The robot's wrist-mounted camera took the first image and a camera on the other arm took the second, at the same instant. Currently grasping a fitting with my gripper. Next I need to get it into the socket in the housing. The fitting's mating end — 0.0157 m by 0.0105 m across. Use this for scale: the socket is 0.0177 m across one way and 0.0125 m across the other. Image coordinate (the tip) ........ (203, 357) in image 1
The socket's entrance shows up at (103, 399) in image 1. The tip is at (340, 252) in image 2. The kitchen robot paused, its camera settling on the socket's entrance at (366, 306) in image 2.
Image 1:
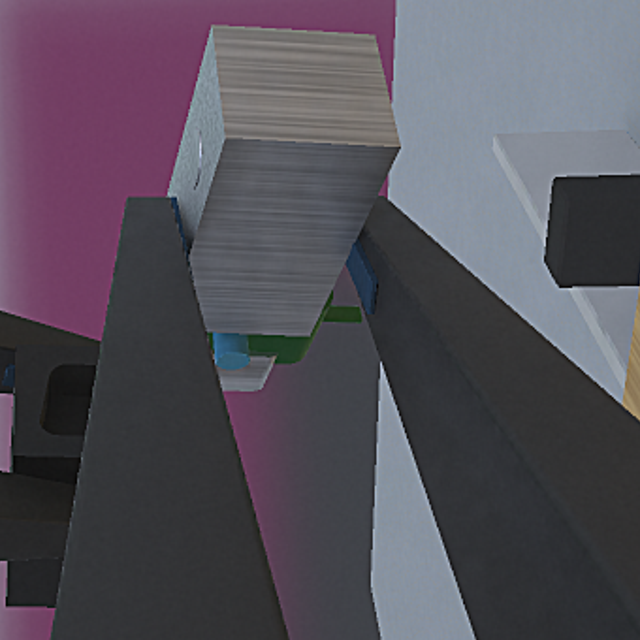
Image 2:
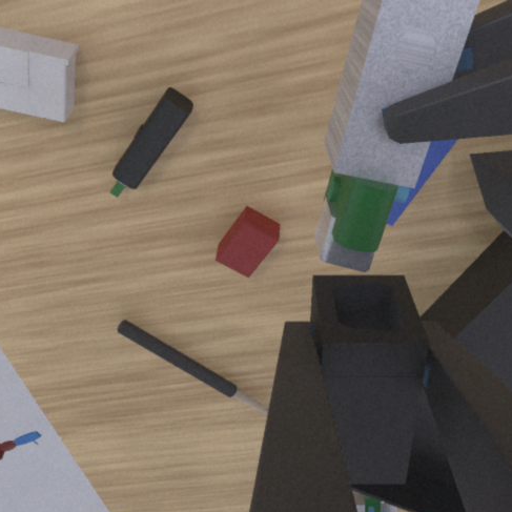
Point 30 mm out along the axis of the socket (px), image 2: (382, 162)
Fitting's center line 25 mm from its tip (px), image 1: (240, 256)
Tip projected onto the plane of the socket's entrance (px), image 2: (338, 271)

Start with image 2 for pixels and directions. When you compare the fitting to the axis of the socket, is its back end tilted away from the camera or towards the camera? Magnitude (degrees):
4° away
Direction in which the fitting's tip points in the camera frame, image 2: [-0.20, 0.85, 0.49]

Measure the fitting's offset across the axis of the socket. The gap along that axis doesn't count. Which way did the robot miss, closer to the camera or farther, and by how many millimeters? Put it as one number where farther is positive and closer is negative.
+13 mm

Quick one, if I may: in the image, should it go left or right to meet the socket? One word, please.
right

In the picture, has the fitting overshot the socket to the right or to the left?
It has overshot to the left.
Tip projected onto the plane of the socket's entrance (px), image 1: (199, 379)
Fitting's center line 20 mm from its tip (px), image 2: (367, 163)

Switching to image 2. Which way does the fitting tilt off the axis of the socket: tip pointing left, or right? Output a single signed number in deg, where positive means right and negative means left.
-11

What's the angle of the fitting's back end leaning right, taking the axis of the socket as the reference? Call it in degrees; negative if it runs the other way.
11
